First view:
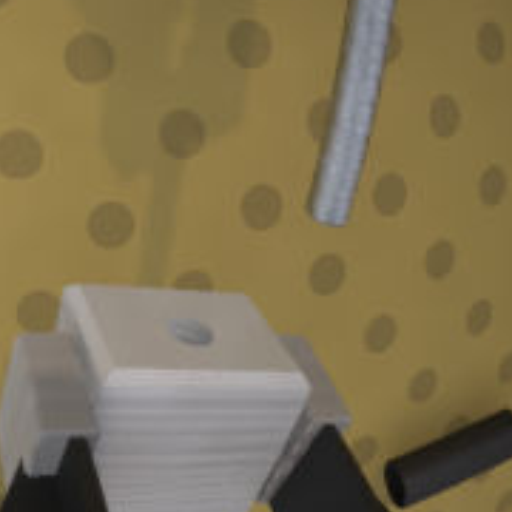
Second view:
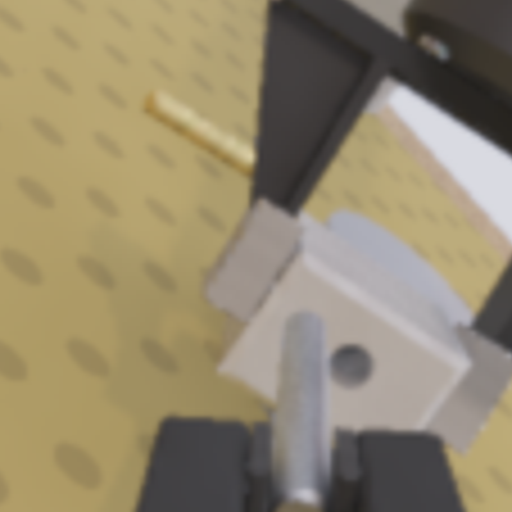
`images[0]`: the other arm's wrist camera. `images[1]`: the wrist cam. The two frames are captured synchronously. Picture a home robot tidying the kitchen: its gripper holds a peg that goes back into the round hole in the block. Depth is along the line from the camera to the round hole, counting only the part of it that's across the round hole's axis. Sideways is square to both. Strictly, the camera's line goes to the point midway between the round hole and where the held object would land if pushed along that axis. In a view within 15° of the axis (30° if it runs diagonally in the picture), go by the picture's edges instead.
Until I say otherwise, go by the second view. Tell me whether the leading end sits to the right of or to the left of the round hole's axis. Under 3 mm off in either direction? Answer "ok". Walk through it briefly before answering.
Leading end at (304, 330), round hole at (350, 366)
Gap along the axis ≈ 22.9 mm
Pushed straight in, it lands at (302, 296)
Its miss has a component of 47.4 px left
Scale that way ≈ 5.91 px/mm
Offset = 47.4 / 5.91 = 8.0 mm
Answer: left

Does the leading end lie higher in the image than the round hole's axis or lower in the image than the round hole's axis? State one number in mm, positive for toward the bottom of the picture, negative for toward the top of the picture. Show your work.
Leading end at (304, 330), round hole at (350, 366)
Gap along the axis ≈ 22.9 mm
Pushed straight in, it lands at (302, 296)
Its miss has a component of 70.7 px toward the top of the picture
Scale that way ≈ 5.72 px/mm
Offset = 70.7 / 5.72 = 12.4 mm
Answer: -12.4

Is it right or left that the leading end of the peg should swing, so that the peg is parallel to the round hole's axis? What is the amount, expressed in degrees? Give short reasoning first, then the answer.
Leading end at (304, 330)
50 mm back along its center line: (300, 453)
If it were straight, that would be at (311, 438)
The difference has a component of 10.6 px left
At about 8.71 px/mm, that's 10.6 / 8.71 = 1.2 mm
Its tail end leans asin(1.2 / 50) = 1° that way, so its leading end points right
Answer: 1° left

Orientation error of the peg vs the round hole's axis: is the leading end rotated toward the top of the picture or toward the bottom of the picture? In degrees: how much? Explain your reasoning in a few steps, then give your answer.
Leading end at (304, 330)
50 mm back along its center line: (300, 453)
If it were straight, that would be at (311, 438)
The difference has a component of 15.1 px toward the bottom of the picture
At about 8.26 px/mm, that's 15.1 / 8.26 = 1.8 mm
Its tail end leans asin(1.8 / 50) = 2° that way, so its leading end points toward the top of the picture
Answer: 2° up
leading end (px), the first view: (324, 219)
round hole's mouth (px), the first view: (189, 330)
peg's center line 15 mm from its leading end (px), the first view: (350, 117)
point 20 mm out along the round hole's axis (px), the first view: (224, 212)
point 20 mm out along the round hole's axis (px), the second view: (357, 401)
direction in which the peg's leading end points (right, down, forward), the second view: [-0.04, -0.26, 0.96]
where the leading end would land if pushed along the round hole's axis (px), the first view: (276, 353)
